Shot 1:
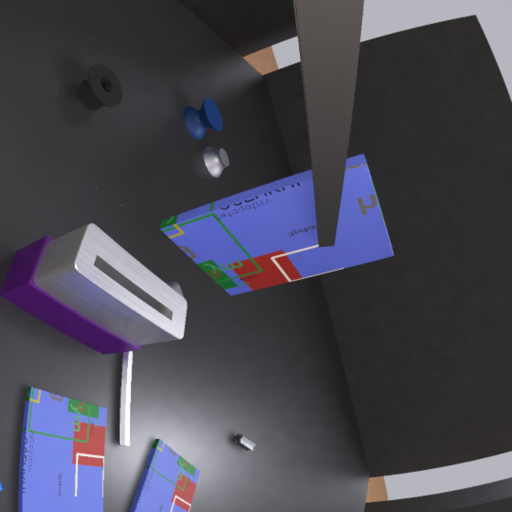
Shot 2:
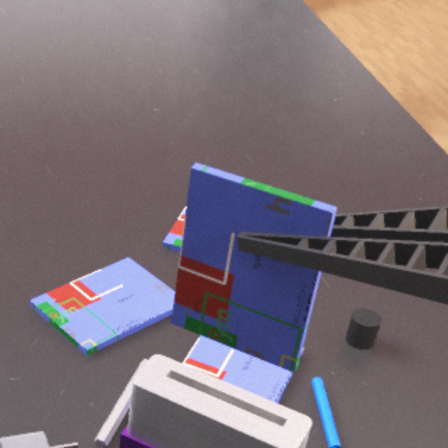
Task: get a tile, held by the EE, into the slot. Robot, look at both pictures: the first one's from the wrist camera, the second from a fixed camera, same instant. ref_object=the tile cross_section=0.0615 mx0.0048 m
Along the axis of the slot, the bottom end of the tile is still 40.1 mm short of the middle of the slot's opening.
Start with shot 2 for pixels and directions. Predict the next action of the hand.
Shift the tile 1.2 mm right and 6.9 mm away from the camera. Then push it straight in.
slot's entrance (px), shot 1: [137, 291]
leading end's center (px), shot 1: [199, 262]
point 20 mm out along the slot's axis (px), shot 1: [165, 283]
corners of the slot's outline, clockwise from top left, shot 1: [97, 254], [173, 311], [171, 320], [93, 265]
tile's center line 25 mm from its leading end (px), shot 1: [245, 249]
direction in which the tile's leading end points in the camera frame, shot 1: [-0.92, 0.25, 0.29]
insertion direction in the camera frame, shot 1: [-0.92, 0.24, 0.30]
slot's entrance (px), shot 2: [225, 397]
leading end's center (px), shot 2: [232, 344]
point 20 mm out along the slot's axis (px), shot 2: [230, 367]
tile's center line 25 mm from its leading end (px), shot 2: [240, 303]
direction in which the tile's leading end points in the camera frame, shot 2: [0.01, 0.79, 0.61]
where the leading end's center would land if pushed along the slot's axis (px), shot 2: [220, 406]
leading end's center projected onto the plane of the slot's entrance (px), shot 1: [138, 279]

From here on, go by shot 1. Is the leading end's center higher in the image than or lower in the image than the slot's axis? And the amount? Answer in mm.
6.0 mm higher

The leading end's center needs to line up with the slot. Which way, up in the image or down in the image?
down
